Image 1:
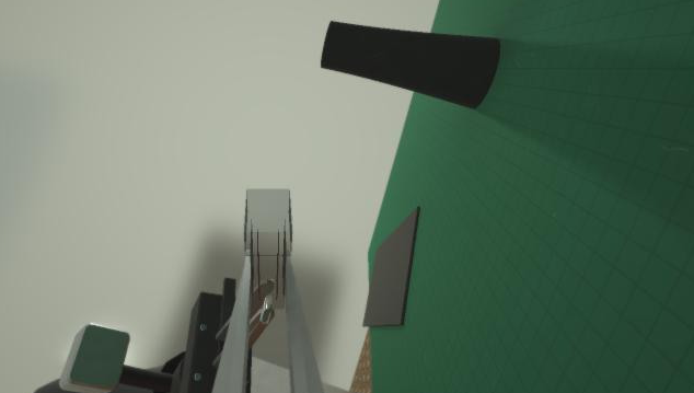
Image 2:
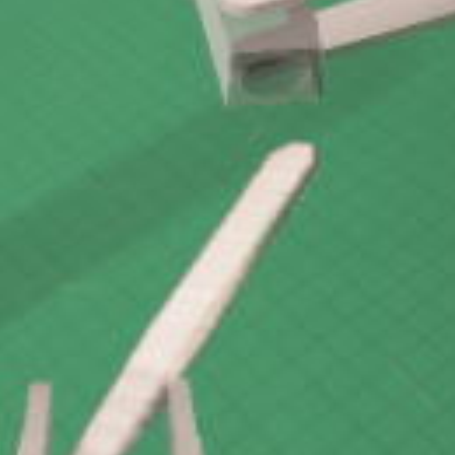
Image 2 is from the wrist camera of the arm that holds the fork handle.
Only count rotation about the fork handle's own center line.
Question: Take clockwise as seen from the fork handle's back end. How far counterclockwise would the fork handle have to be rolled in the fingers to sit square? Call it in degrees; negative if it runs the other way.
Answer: -17

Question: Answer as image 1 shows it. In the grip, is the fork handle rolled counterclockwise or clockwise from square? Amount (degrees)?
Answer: clockwise, 17°
